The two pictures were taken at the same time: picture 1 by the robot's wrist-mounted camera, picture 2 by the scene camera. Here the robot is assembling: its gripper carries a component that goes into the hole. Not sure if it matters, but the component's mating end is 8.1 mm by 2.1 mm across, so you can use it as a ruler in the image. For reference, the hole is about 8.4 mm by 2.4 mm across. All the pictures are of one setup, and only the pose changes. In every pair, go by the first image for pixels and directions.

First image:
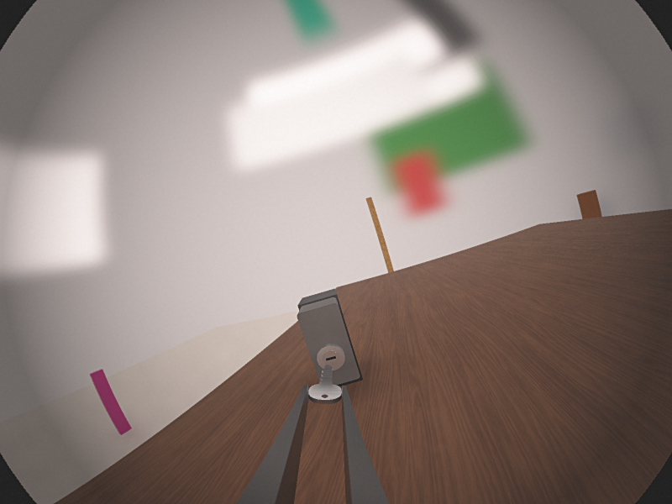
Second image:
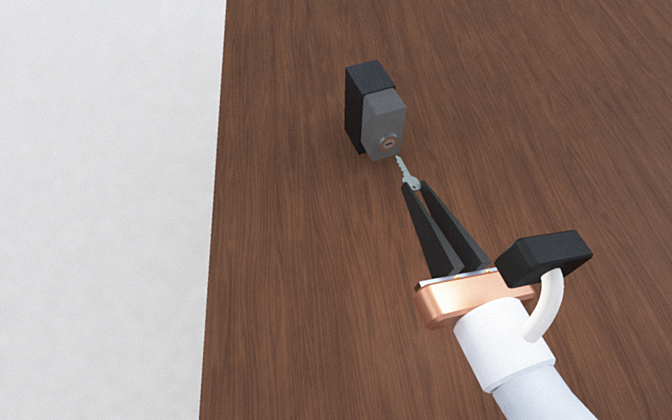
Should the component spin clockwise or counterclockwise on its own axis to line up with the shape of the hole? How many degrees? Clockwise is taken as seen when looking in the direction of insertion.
17° counterclockwise
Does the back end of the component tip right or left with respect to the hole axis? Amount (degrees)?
2° left
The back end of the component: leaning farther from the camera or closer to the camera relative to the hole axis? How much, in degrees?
0°
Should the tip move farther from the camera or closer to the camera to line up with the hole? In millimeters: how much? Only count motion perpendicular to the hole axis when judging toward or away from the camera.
3.1 mm farther
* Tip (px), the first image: (326, 366)

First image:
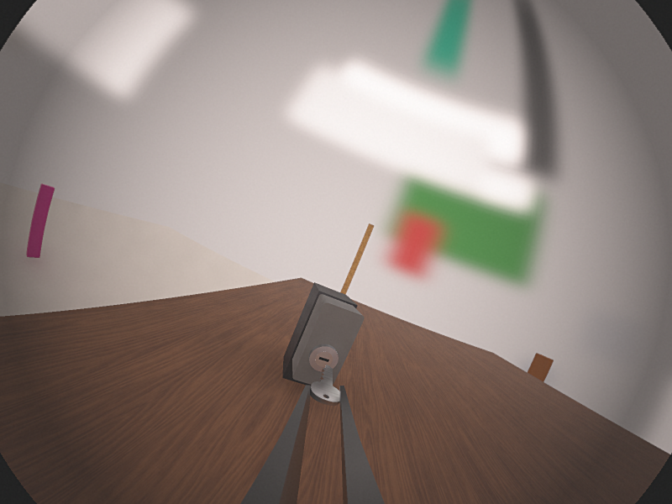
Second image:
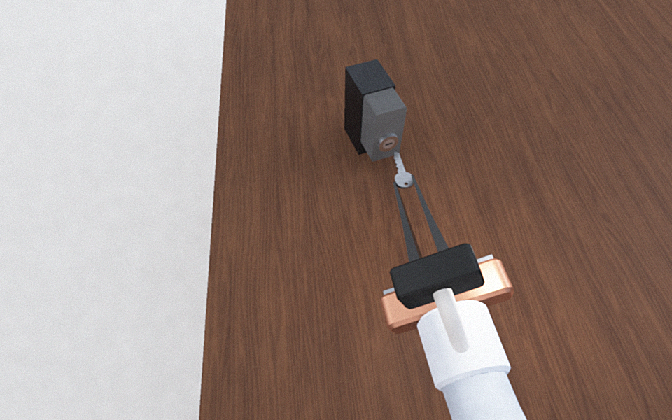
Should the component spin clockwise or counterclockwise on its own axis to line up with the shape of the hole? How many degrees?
0°
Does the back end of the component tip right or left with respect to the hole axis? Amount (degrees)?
9° left
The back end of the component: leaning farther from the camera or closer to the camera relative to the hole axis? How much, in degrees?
6° closer
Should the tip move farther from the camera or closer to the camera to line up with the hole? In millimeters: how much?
1.1 mm farther
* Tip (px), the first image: (327, 366)

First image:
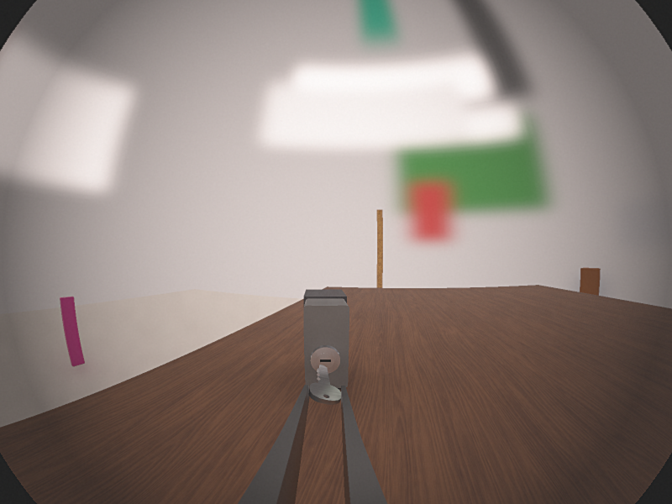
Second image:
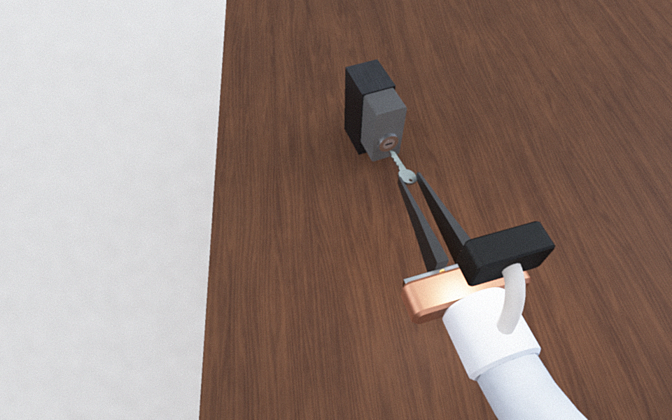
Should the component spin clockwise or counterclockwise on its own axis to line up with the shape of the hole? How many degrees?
15° counterclockwise
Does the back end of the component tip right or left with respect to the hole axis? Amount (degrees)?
2° right
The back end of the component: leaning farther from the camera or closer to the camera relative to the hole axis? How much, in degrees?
0°
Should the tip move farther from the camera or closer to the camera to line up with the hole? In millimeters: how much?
0.7 mm farther
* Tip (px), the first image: (321, 365)
